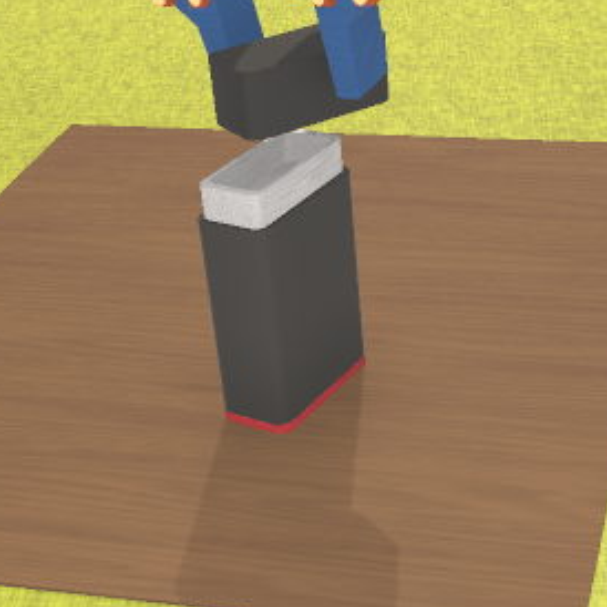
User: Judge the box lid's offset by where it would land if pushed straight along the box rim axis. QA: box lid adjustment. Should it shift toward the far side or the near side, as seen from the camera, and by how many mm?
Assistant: Near side, 17 mm
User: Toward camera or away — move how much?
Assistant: 17 mm toward the camera.
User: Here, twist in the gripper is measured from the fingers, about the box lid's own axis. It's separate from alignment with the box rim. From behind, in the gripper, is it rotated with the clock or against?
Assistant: with
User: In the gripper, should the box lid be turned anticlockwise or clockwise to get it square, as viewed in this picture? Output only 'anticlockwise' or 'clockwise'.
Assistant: anticlockwise
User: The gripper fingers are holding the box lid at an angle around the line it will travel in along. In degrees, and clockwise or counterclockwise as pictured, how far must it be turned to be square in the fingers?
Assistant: 25 degrees, counterclockwise
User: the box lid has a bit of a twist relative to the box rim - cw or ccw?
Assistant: cw
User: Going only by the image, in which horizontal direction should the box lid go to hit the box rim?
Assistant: Leftward
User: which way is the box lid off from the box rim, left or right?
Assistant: right
